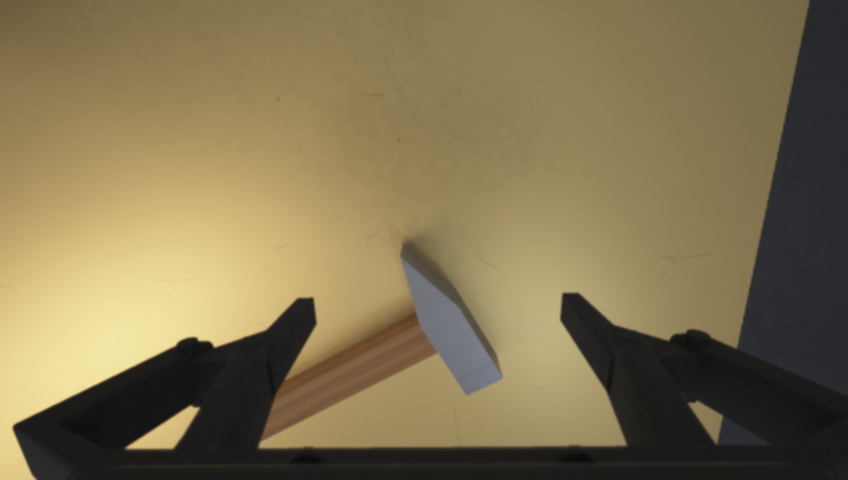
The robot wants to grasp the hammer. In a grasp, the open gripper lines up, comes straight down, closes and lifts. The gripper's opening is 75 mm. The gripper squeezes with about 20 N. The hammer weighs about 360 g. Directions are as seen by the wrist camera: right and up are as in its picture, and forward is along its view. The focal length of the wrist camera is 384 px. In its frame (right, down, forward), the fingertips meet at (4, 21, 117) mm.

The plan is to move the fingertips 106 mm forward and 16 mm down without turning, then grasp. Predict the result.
It's held firmly, and lifts cleanly.

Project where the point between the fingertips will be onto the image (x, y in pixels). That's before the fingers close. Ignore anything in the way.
(430, 302)
